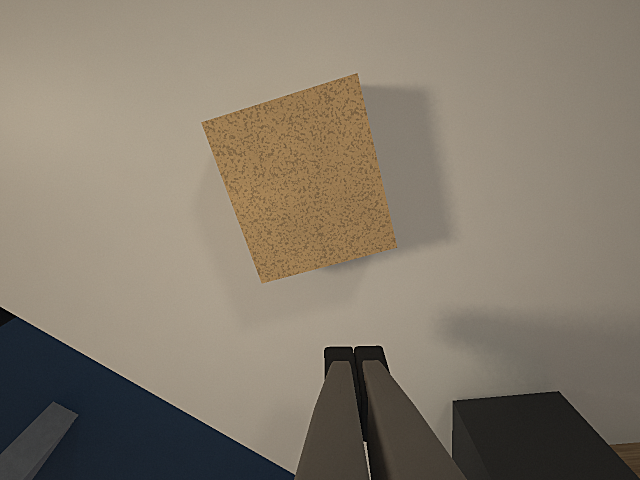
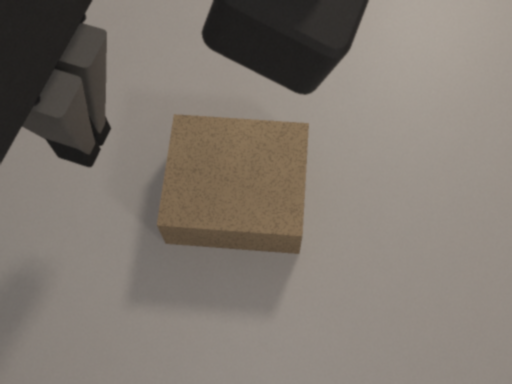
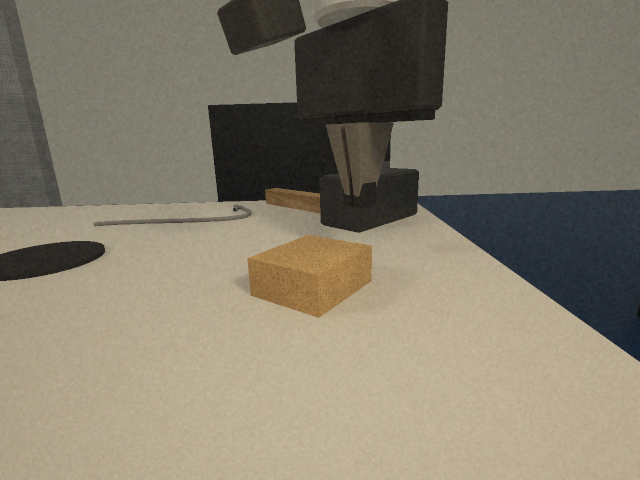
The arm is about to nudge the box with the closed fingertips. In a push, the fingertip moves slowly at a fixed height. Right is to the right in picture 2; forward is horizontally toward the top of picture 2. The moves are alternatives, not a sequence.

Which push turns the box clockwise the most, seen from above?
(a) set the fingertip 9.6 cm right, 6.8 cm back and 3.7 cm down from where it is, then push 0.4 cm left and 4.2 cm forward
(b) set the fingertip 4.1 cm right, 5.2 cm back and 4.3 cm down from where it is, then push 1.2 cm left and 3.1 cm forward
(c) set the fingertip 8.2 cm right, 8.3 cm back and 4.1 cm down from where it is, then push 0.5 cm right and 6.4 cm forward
(b)

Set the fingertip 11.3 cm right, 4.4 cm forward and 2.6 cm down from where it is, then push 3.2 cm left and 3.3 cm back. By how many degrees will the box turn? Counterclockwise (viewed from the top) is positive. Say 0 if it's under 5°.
-15

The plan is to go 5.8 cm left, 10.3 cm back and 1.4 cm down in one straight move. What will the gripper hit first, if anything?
Nothing
